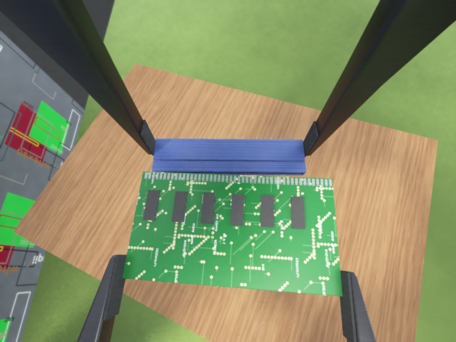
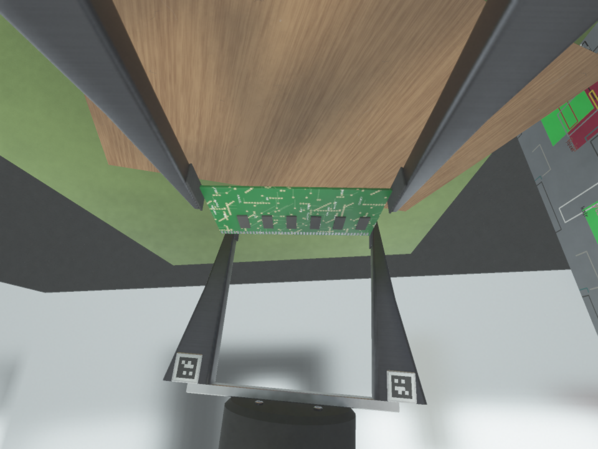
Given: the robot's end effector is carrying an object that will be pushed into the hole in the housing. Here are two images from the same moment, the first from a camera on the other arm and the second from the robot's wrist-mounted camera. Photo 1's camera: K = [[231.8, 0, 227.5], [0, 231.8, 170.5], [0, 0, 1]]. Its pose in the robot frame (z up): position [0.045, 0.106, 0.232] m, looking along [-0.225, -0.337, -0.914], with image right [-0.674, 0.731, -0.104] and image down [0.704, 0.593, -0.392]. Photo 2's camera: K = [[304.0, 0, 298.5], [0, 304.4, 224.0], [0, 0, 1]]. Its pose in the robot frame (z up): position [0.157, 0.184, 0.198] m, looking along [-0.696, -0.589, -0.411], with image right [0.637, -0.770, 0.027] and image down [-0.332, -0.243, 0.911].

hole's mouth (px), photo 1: x=228, y=173
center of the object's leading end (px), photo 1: x=234, y=175
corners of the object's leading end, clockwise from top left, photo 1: x=147, y=171, x=327, y=178, x=326, y=179, x=148, y=172
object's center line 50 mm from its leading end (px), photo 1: x=227, y=284
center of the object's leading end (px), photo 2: x=295, y=233
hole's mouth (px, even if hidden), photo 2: x=304, y=200
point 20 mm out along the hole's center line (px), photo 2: x=303, y=183
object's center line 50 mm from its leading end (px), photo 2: x=296, y=188
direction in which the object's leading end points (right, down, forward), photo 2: [-0.02, 0.47, 0.88]
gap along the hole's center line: 12.3 mm
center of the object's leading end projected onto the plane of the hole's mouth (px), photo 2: x=296, y=241
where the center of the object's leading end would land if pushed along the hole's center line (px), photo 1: x=234, y=152
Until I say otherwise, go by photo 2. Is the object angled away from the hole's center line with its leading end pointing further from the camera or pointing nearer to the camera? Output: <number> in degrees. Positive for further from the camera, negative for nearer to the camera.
0
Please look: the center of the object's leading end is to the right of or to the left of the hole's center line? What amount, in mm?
left, 7.4 mm
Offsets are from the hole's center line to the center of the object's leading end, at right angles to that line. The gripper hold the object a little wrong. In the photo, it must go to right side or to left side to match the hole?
Right side
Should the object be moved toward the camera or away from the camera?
away from the camera
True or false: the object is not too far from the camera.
True
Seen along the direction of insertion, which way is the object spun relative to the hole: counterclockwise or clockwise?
It's spun counterclockwise.
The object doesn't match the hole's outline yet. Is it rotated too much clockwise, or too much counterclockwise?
It's rotated too much counterclockwise.
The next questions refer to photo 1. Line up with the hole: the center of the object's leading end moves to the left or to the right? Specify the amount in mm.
left, 3.1 mm
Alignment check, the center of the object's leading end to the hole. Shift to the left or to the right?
left
